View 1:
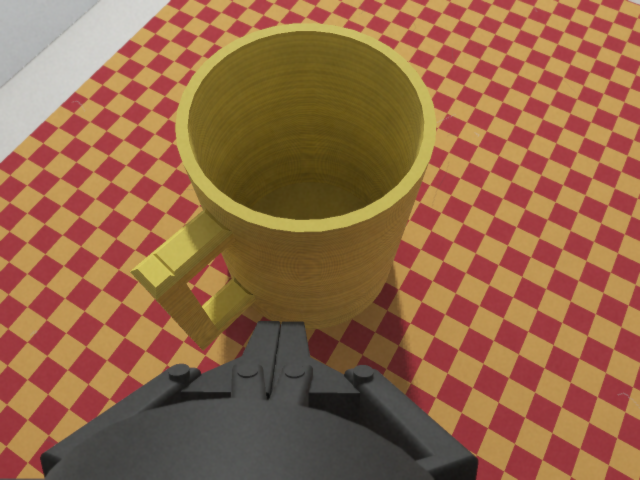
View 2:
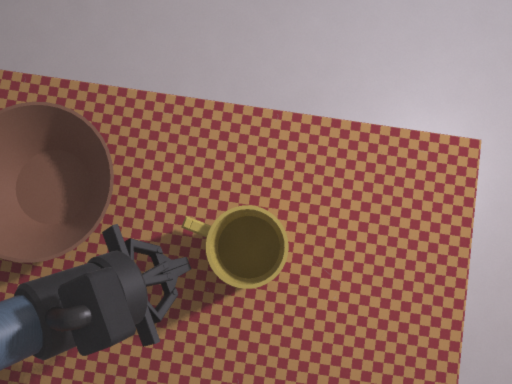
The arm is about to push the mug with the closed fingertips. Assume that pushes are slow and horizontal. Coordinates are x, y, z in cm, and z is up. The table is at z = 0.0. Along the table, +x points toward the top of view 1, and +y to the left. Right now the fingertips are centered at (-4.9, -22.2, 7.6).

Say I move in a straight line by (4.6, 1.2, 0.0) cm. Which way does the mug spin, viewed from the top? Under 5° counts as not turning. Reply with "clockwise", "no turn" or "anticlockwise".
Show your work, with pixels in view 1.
The push goes from (281, 336) to (249, 194).
In view 1, it goes mostly up.
The center of mass is at (297, 216). Projected to the push's height, it's at (294, 166).
The push's line passes left of the center of mass.
Pushing up, left of the center of mass, turns it clockwise.
Answer: clockwise

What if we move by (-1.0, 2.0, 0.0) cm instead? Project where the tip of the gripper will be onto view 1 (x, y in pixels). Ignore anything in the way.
(203, 372)

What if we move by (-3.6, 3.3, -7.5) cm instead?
(203, 479)

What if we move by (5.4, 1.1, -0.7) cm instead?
(254, 182)

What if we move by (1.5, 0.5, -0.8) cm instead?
(269, 294)

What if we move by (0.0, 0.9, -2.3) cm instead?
(257, 355)

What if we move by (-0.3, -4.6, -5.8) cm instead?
(411, 384)

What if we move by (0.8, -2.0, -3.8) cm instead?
(344, 342)

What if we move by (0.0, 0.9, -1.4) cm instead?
(252, 348)
